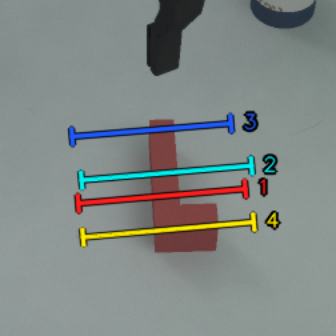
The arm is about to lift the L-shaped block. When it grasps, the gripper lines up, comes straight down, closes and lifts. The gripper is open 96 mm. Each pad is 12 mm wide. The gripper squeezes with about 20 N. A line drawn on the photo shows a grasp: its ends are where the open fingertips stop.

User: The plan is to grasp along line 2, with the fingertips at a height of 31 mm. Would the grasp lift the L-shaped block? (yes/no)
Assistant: no
